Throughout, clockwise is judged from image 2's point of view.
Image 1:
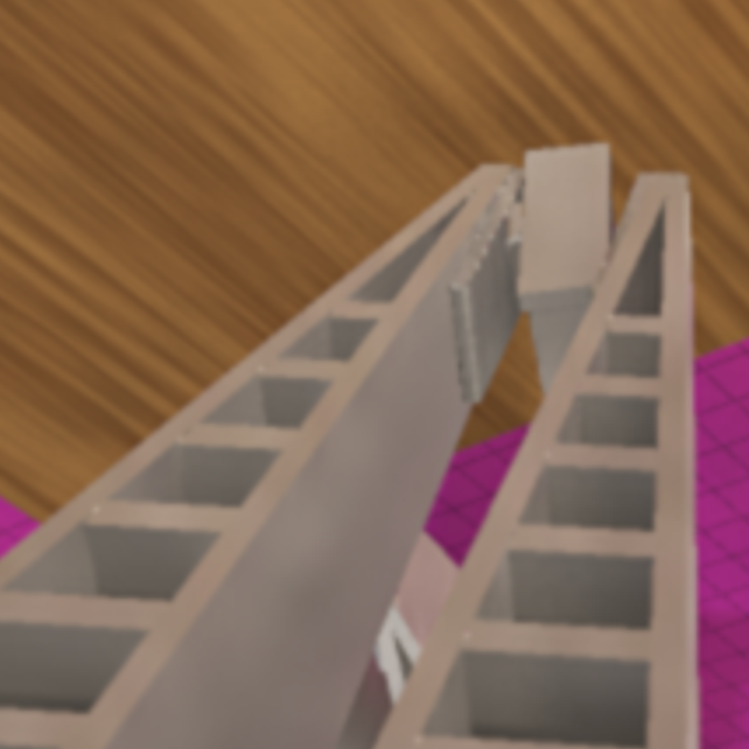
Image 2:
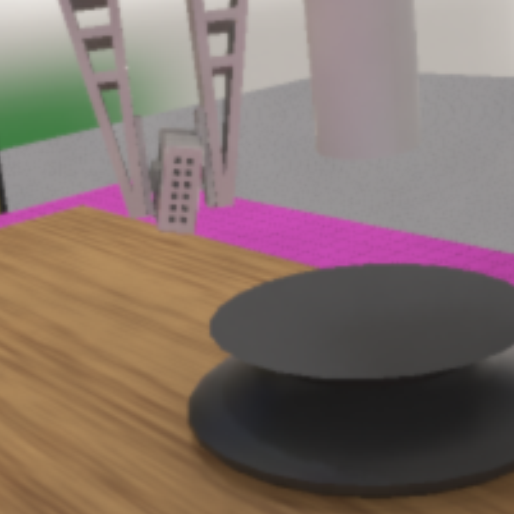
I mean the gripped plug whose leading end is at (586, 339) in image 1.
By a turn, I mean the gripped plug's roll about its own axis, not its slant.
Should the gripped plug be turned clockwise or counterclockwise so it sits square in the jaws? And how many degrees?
13 deg counterclockwise
